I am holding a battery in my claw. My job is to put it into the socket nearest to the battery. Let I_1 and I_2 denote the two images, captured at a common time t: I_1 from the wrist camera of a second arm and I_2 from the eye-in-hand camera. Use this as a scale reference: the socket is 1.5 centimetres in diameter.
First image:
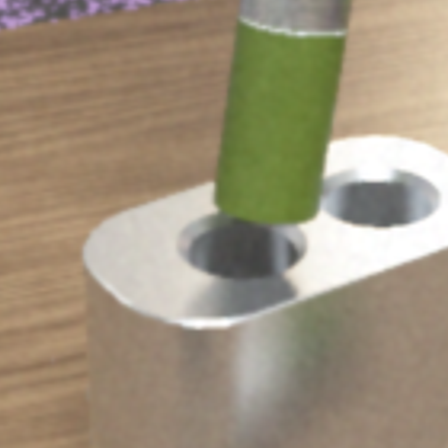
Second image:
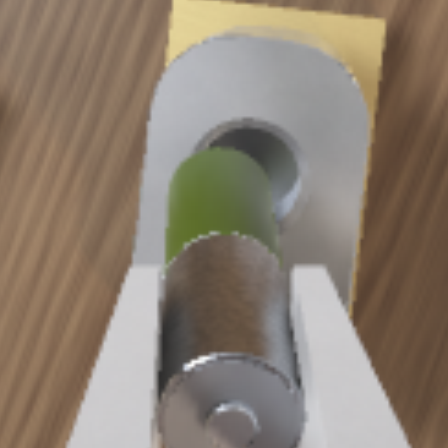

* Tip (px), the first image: x=265, y=210
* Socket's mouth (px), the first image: x=242, y=243
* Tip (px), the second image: x=219, y=194
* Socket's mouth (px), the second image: x=247, y=180
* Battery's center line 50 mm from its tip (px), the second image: x=231, y=420
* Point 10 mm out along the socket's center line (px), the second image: x=243, y=193
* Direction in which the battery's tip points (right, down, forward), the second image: [0.00, -0.26, 0.96]
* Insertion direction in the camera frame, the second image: [0.10, -0.01, 0.99]
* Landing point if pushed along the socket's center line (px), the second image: x=223, y=186
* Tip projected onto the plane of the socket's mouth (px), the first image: x=264, y=252
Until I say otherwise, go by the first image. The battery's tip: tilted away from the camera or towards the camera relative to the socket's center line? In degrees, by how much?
Towards, 14°
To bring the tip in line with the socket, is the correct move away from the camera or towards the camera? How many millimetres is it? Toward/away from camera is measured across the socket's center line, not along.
Away, 2 mm
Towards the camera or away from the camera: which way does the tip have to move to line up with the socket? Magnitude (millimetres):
Away, 2 mm
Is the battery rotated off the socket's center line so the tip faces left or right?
Left
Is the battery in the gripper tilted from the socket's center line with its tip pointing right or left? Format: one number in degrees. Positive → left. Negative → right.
7
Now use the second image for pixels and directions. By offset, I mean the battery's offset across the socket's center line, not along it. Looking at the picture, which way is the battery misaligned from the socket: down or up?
Down
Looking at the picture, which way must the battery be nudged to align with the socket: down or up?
Up
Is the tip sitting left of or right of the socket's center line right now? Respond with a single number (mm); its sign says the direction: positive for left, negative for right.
4
